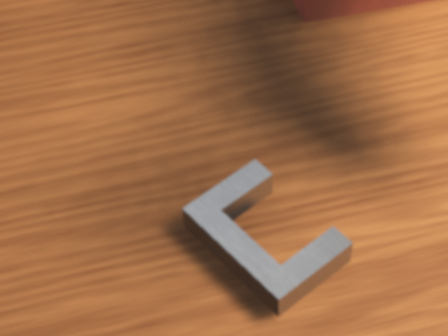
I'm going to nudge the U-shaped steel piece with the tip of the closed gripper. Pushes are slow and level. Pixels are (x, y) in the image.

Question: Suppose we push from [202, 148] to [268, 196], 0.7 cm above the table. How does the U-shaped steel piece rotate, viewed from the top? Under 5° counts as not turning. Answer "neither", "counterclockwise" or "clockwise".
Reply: clockwise
